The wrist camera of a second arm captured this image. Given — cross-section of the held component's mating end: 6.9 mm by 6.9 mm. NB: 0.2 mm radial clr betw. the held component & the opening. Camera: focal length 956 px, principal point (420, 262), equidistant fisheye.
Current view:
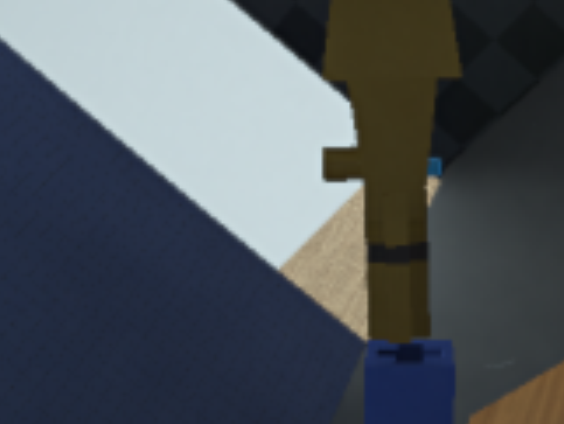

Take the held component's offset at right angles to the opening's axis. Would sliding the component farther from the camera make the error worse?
No

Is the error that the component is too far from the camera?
No

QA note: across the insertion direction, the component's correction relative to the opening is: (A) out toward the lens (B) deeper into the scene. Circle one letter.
B

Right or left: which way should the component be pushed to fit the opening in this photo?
It should be pushed to the right.

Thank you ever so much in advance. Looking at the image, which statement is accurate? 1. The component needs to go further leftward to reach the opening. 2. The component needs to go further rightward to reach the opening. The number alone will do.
2
